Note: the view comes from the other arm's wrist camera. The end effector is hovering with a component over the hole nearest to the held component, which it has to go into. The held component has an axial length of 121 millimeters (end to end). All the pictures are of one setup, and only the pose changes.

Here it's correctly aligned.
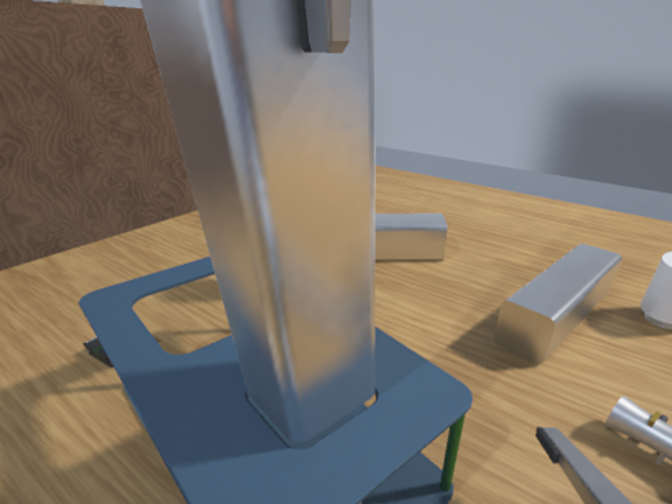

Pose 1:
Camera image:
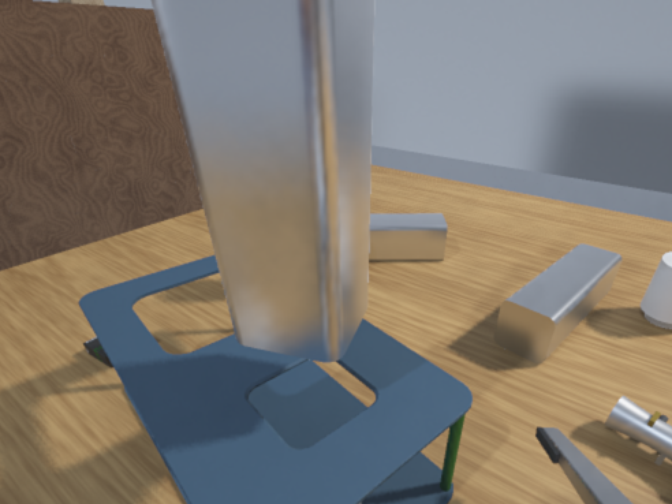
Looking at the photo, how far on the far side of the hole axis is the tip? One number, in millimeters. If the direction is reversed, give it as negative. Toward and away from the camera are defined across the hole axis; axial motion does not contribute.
7.1
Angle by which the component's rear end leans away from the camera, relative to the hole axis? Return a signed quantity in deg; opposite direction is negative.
-2.8
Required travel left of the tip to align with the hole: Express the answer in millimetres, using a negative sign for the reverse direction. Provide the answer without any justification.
1.4
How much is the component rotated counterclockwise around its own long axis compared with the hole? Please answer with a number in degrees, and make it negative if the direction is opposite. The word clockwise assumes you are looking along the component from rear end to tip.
32.8
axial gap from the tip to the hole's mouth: 27.5 mm

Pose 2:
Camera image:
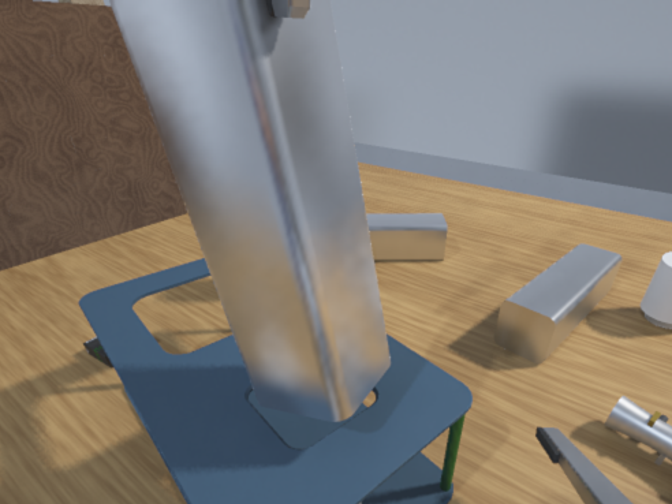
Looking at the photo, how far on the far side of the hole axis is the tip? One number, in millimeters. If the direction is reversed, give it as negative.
-6.1
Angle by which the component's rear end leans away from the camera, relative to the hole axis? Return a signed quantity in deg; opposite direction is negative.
11.0
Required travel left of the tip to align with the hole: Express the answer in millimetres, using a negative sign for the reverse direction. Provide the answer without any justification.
5.6
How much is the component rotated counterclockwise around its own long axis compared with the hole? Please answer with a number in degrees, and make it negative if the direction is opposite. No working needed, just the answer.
21.9
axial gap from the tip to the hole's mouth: 11.3 mm

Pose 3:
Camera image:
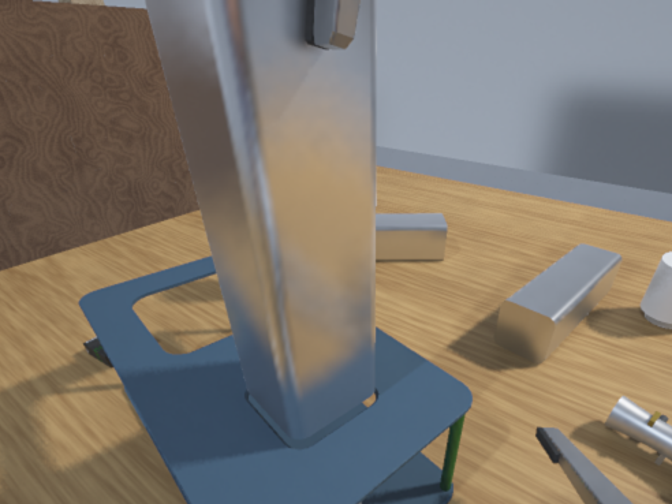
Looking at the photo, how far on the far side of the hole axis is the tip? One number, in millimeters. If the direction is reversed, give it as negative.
0.3
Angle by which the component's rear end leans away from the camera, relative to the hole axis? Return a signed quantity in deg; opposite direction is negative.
0.2
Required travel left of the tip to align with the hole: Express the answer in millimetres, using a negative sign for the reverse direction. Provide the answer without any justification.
0.1
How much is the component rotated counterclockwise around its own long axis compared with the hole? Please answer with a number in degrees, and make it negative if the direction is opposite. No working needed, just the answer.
0.0
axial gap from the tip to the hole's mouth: 2.8 mm

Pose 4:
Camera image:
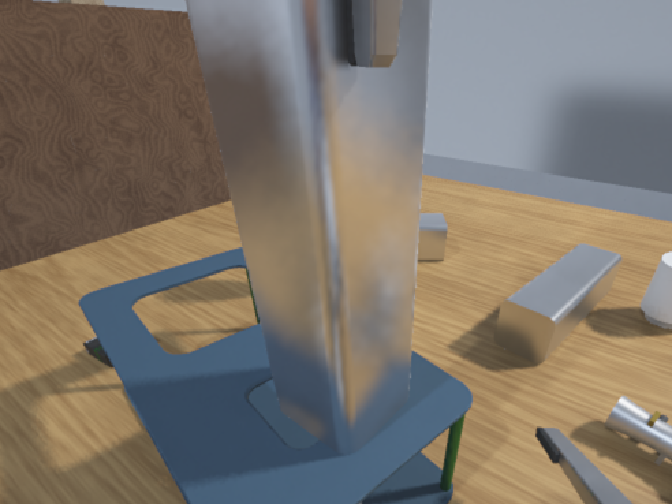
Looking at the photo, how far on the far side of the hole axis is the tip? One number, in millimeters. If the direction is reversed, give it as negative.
-5.5
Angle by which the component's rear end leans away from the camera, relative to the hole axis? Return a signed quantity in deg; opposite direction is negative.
-0.5
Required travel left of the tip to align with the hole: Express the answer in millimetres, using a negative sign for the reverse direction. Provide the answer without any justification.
11.5
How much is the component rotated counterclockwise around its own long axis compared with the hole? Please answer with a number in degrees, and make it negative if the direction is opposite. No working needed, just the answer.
8.5
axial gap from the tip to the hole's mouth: 0.4 mm

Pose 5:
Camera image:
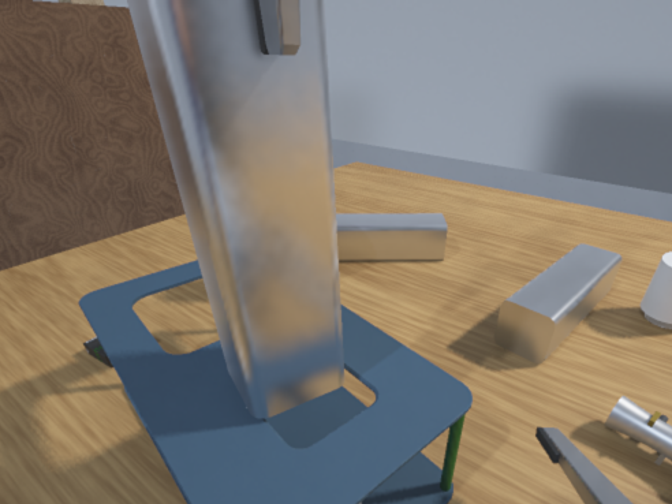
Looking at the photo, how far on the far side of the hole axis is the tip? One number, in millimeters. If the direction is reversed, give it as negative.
11.5
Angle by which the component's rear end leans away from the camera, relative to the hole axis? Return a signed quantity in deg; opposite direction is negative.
1.7
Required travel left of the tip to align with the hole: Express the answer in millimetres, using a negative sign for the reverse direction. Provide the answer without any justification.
-8.1
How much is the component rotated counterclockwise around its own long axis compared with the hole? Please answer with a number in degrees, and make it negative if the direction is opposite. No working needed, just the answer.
-9.1
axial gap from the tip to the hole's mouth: 1.4 mm
